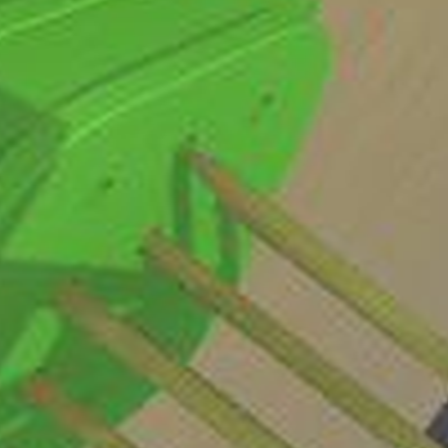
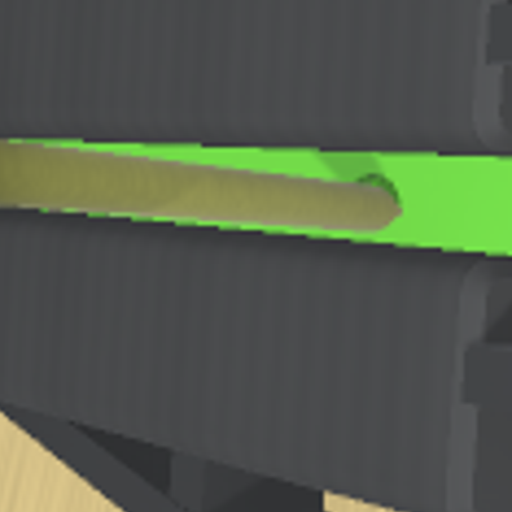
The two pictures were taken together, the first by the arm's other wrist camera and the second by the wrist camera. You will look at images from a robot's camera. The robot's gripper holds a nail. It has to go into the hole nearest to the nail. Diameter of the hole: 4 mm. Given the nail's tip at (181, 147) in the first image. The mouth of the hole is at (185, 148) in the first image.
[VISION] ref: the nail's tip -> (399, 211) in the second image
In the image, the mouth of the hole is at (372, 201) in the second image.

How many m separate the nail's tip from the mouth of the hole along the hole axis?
0.0005 m
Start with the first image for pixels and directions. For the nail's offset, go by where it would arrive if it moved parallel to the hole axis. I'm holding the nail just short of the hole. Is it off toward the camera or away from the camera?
It's off toward the camera.
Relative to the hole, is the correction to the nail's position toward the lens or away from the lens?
Away from the lens
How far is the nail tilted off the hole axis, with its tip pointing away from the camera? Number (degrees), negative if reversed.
2.5
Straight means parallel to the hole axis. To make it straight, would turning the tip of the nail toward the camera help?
Yes
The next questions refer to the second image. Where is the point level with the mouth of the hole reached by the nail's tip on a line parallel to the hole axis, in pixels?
(402, 211)
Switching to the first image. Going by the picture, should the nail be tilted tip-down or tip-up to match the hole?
tip-down
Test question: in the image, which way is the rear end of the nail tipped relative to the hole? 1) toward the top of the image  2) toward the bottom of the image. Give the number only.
2
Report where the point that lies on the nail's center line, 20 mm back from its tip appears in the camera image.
(315, 254)
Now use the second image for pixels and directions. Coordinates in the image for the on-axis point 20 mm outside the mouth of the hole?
(226, 192)
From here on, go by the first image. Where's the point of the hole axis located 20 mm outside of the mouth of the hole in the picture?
(322, 250)
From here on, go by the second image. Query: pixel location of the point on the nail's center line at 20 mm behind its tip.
(269, 198)
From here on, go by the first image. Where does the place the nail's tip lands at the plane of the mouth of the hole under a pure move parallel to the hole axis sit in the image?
(178, 144)
